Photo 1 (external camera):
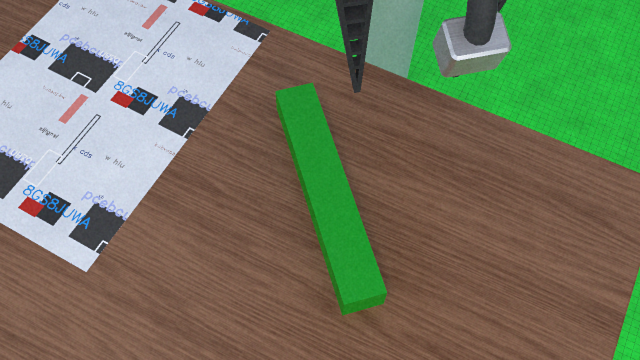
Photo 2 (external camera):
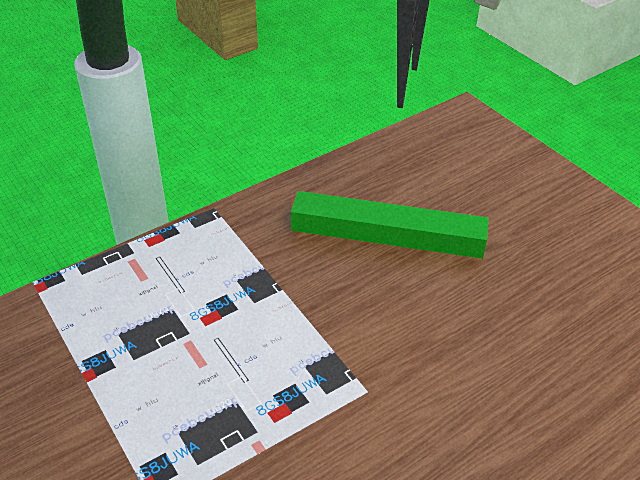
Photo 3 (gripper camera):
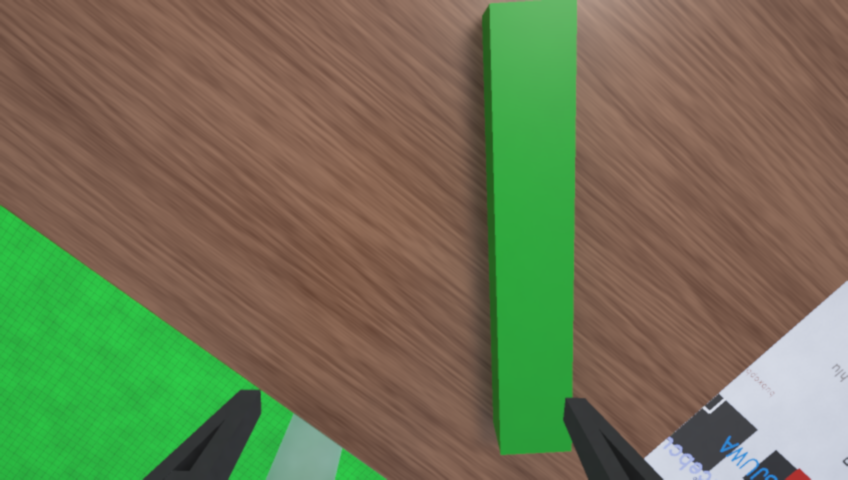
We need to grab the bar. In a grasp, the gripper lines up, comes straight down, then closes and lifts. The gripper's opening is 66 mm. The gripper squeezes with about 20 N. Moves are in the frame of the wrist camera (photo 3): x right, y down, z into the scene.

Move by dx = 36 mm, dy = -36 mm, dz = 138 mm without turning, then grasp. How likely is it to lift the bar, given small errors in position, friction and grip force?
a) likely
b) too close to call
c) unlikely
b

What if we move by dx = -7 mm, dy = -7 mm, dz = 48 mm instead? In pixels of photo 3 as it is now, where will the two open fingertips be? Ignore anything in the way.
(287, 329) and (500, 335)

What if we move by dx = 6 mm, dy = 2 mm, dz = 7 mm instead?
(294, 402) and (580, 409)
